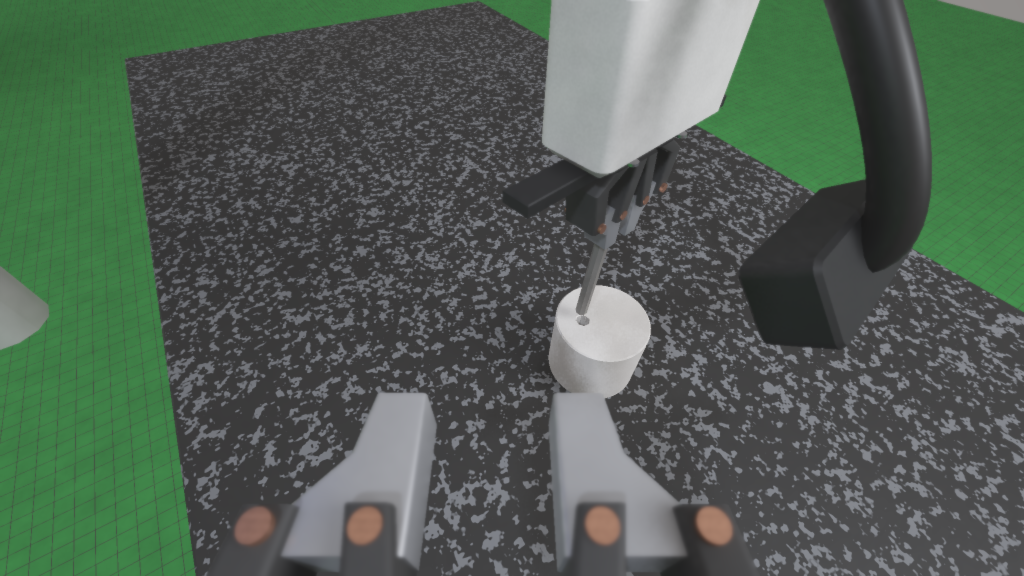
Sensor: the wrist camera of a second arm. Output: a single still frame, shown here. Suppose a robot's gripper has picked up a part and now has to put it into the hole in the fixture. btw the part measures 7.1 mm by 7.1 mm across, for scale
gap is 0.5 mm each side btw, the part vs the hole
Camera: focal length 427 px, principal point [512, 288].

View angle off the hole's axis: 38 deg
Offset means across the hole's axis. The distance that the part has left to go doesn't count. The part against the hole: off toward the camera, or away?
away
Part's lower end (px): [581, 310]
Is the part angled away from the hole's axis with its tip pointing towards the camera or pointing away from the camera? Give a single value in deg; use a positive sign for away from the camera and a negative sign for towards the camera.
2
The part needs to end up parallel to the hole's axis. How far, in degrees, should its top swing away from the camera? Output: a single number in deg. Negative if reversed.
2
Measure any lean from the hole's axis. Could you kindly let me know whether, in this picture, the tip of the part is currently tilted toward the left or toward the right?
The tip is tilted toward the left.
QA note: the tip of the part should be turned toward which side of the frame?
Right
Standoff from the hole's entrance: 6.2 mm
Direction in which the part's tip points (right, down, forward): [-0.05, 0.62, 0.78]
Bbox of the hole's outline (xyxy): [576, 314, 589, 325]
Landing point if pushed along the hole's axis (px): [579, 316]
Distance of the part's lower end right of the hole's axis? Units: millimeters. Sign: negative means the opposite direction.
-2.5
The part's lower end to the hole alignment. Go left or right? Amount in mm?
Right, 2.5 mm
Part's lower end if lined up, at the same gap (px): [584, 314]
